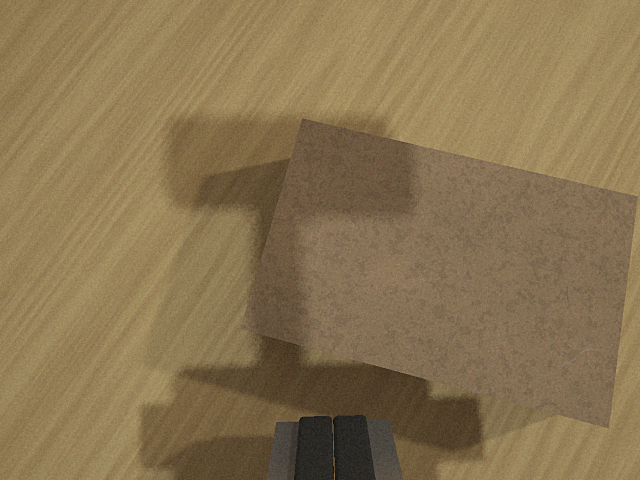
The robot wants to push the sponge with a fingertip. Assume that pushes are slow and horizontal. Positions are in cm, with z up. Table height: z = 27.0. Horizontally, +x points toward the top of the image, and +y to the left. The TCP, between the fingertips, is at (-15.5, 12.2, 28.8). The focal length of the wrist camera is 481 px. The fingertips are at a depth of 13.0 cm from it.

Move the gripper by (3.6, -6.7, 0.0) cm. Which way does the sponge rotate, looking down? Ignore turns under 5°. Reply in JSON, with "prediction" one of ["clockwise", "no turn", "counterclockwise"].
{"prediction": "counterclockwise"}
